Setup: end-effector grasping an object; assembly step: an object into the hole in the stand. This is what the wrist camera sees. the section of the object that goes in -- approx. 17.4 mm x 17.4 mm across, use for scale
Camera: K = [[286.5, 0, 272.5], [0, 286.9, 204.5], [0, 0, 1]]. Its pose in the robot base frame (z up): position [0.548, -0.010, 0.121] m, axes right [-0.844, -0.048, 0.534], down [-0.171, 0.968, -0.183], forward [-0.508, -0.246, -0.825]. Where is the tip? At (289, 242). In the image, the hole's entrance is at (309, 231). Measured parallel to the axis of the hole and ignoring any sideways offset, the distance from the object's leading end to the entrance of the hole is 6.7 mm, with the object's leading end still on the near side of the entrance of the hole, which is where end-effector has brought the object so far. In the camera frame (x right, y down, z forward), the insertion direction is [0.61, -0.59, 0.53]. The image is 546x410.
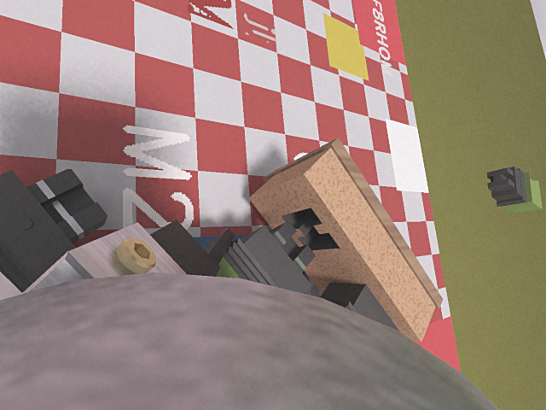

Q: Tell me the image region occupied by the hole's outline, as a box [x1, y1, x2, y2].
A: [282, 208, 338, 250]
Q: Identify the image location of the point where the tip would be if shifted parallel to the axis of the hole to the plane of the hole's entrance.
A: (299, 232)
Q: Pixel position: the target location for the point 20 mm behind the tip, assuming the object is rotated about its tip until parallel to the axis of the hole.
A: (258, 278)
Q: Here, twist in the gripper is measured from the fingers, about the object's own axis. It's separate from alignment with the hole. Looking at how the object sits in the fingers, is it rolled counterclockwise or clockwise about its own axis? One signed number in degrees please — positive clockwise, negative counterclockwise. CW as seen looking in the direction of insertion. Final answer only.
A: 0.2
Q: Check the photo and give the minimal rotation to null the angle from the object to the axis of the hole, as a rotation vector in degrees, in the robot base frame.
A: [-4, 4, 4]
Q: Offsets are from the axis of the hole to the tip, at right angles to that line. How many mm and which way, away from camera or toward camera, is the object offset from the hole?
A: 5.7 mm away from the camera.
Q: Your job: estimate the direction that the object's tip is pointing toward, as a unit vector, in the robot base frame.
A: [-0.73, -0.68, -0.09]
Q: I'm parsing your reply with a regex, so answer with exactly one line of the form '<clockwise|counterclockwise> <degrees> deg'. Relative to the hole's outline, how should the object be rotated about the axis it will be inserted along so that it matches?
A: clockwise 7.3 deg
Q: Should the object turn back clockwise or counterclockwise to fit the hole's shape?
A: clockwise
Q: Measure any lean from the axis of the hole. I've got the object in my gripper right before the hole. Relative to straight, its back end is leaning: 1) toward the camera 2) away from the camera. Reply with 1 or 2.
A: 1
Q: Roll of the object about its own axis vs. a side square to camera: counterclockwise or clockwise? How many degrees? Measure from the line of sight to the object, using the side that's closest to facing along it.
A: clockwise, 14.4 degrees
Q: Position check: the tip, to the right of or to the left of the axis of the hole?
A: left
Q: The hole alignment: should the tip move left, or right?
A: right
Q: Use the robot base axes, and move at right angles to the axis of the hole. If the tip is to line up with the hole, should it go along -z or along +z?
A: +z
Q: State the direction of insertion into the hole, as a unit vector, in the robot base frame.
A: [-0.68, -0.73, 0.00]
